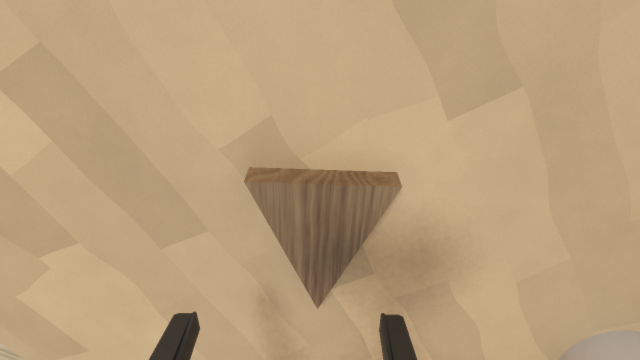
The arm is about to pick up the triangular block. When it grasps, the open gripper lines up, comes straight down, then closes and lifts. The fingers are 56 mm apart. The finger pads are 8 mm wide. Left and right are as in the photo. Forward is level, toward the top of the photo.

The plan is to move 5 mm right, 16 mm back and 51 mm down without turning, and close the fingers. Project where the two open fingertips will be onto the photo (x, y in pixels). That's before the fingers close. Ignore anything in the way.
(248, 251) and (374, 252)

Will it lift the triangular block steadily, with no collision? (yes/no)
no
